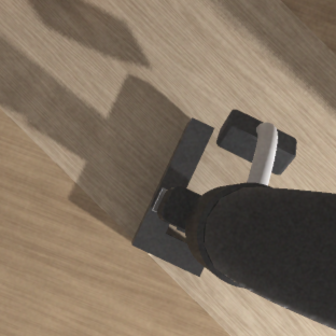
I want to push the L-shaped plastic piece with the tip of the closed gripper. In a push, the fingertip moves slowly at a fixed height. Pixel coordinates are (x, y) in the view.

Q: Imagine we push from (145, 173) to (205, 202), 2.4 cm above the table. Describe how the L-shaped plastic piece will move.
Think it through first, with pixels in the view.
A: In the view, it goes mostly right.
The center of mass is at (173, 204).
The push's line passes above the center of mass.
Pushing right, above the center of mass, turns it clockwise.
Answer: It slides, and turns clockwise by about 25° (seen from above).
